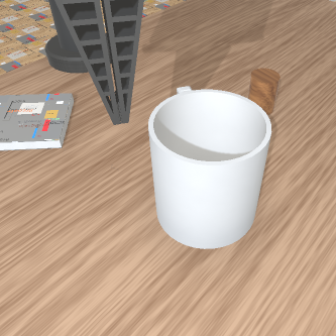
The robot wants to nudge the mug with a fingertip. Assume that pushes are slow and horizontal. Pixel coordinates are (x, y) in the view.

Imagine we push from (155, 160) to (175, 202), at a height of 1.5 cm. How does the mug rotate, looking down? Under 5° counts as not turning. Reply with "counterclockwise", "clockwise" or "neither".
counterclockwise
